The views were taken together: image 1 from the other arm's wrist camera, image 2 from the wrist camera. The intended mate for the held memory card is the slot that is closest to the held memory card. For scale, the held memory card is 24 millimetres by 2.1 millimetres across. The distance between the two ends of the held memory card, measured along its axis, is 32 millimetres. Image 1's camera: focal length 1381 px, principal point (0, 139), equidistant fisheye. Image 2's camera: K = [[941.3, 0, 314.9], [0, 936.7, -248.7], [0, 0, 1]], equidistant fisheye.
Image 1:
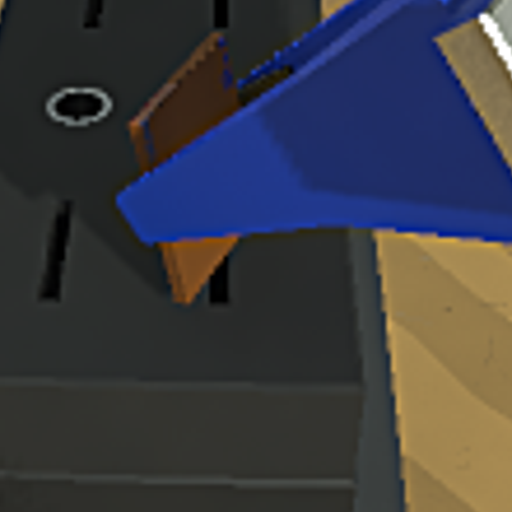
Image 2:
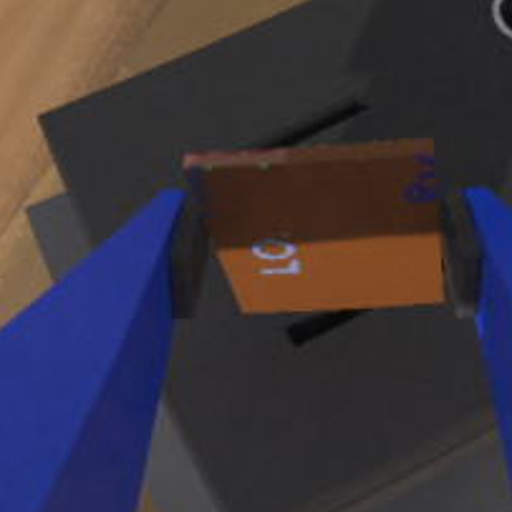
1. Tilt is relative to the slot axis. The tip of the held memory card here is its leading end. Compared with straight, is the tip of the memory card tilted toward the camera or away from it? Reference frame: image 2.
The tip is tilted 10° toward the camera.
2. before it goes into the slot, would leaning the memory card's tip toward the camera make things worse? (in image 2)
yes
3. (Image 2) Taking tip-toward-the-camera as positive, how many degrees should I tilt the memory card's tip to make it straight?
-10 degrees
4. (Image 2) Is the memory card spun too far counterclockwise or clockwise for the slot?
Clockwise
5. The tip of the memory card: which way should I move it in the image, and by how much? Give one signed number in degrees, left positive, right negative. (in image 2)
5°
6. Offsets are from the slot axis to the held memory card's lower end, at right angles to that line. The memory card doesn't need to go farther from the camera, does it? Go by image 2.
Yes, it does.
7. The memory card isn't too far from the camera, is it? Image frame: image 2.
No, it isn't.
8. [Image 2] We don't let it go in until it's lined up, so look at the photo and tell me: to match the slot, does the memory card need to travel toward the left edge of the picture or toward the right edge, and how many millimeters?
Toward the right edge, 4 mm
